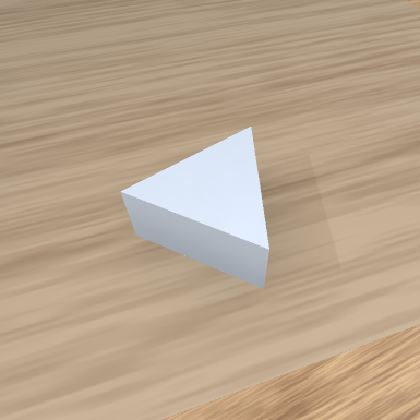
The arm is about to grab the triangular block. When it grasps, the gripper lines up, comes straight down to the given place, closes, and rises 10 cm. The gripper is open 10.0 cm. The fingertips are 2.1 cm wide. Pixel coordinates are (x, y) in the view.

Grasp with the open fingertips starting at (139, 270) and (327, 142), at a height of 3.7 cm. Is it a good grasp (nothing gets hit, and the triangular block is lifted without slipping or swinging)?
No.
